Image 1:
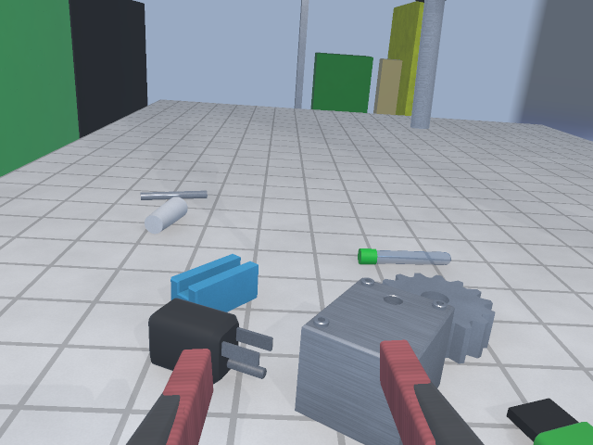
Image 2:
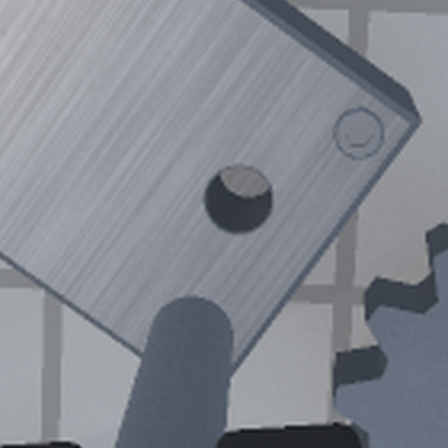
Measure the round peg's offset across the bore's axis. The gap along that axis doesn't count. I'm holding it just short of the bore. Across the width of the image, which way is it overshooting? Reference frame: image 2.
To the left.
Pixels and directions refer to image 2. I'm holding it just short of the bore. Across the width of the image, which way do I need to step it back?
To the right.
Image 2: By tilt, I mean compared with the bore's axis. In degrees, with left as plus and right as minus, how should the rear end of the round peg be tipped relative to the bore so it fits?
+1.7°
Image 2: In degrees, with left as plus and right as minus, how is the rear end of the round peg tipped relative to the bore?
-1.7°
